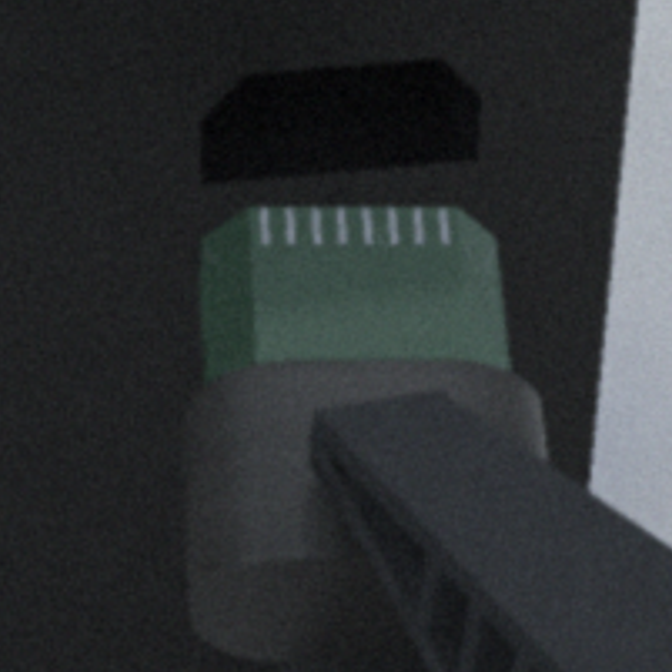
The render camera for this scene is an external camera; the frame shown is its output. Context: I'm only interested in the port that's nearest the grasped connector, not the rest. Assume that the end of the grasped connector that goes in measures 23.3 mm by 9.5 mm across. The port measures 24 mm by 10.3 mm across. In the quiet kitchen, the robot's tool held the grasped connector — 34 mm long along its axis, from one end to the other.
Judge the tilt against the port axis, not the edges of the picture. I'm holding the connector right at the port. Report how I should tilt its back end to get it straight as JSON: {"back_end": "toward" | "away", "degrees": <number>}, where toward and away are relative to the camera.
{"back_end": "toward", "degrees": 15}
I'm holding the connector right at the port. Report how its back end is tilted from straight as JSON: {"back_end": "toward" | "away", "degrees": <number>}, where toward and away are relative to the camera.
{"back_end": "away", "degrees": 15}
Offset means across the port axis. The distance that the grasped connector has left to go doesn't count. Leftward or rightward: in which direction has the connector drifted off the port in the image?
Leftward
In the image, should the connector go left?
No
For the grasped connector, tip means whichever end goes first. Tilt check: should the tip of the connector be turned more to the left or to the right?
left
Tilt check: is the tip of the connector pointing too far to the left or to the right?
right
